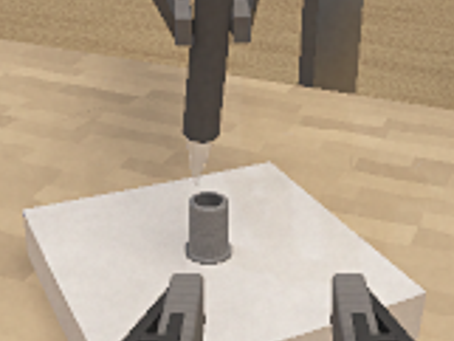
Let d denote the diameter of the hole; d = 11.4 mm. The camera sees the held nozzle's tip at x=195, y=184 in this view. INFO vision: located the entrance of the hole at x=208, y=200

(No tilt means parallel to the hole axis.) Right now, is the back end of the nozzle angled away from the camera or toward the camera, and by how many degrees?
Toward the camera, 2.9 degrees

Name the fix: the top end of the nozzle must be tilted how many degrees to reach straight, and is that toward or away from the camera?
2.9 degrees away from the camera

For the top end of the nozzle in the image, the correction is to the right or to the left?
left

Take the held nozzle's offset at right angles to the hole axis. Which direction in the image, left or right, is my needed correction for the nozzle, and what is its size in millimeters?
Right, 5 mm

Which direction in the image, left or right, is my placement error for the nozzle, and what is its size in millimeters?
Left, 5 mm

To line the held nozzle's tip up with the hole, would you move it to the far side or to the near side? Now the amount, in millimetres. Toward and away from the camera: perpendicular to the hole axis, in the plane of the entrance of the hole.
Hard to tell from this view: somewhere between 5 mm to the near side and 5 mm to the far side. I'd look again from closer, or from another side.

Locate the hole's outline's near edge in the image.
x=208, y=207

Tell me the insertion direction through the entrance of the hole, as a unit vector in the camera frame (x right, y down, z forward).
[-0.04, 0.93, 0.36]

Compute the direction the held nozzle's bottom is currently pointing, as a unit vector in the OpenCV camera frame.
[-0.12, 0.91, 0.40]

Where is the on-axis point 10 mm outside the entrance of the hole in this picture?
x=209, y=177

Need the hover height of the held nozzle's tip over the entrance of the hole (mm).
7

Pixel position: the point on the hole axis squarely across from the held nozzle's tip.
x=208, y=184

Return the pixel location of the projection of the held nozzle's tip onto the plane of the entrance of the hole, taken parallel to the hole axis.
x=195, y=200

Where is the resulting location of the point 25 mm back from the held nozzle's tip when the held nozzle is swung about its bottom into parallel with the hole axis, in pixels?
x=196, y=125
